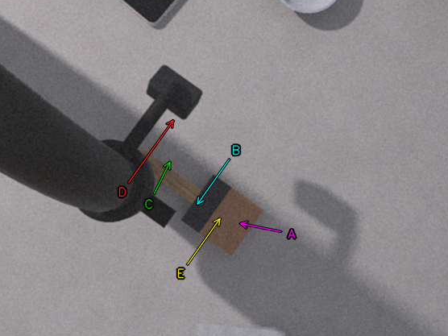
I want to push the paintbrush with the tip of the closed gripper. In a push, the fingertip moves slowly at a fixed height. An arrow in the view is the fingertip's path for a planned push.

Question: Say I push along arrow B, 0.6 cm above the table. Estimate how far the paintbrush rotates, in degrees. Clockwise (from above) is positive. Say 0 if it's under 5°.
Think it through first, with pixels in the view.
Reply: The push goes from (229, 159) to (197, 204).
In the view, it goes mostly down.
The center of mass is at (201, 199).
The push's line passes through the center of mass.
Pushing down, through the center of mass, slides it with almost no turn.
Answer: 0
